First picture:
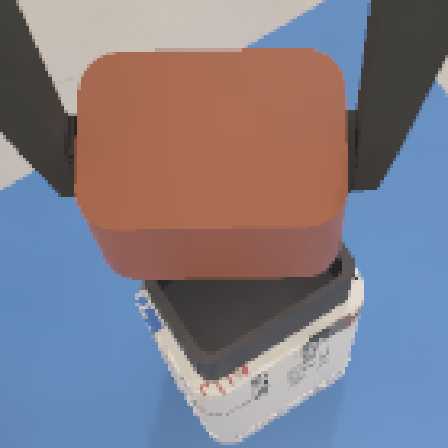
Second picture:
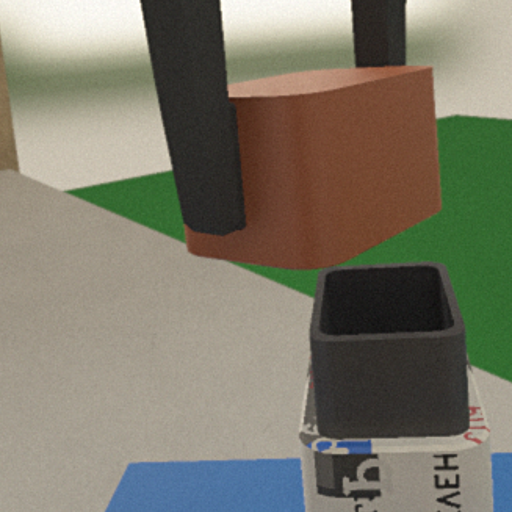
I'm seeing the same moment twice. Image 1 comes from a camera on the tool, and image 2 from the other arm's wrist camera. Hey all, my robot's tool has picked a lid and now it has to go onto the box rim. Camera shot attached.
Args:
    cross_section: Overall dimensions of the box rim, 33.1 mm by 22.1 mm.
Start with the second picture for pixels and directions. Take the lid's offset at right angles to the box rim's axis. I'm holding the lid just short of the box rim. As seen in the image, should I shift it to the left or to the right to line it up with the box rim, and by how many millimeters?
To the right, 9.3 mm

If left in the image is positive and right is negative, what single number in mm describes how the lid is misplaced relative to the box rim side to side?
+9.3 mm

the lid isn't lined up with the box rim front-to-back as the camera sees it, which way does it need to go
forward, toward the camera

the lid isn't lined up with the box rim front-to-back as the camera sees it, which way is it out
back, away from the camera

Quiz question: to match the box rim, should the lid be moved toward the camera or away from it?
Toward it
